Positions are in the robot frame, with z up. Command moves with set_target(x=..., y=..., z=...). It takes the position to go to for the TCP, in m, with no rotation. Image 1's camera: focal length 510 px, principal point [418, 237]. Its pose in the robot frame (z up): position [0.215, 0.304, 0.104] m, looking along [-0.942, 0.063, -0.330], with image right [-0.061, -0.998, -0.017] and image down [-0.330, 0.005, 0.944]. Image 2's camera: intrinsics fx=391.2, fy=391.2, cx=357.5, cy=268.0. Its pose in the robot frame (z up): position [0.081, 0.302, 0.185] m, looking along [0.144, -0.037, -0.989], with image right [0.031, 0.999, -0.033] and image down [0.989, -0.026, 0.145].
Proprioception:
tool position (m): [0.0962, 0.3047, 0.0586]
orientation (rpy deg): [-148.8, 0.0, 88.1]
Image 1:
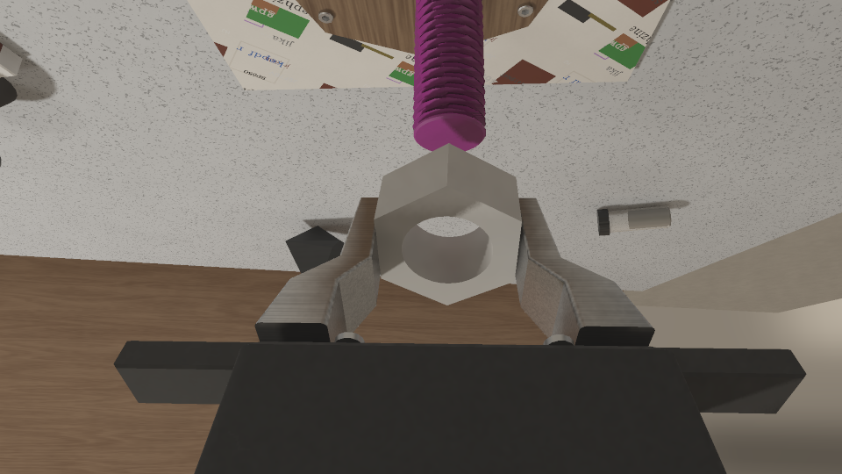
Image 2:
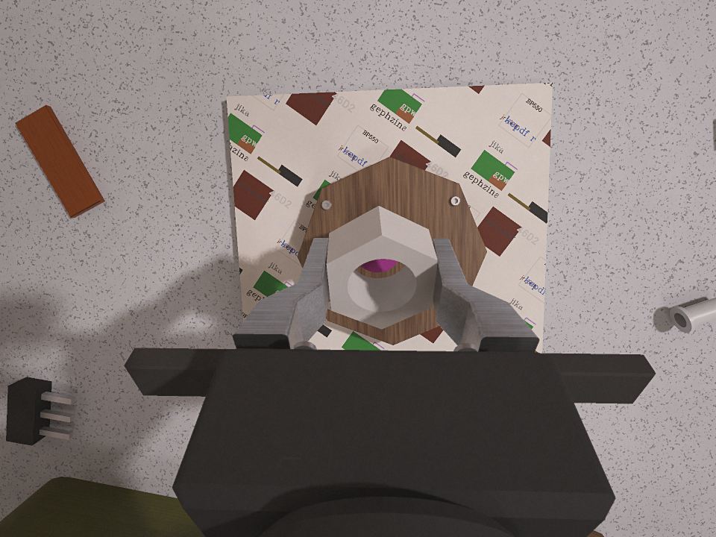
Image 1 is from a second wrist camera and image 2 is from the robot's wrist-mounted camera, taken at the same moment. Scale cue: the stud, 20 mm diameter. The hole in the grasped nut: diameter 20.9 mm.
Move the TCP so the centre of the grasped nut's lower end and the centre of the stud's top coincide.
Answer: set_target(x=0.0961, y=0.3045, z=0.0387)
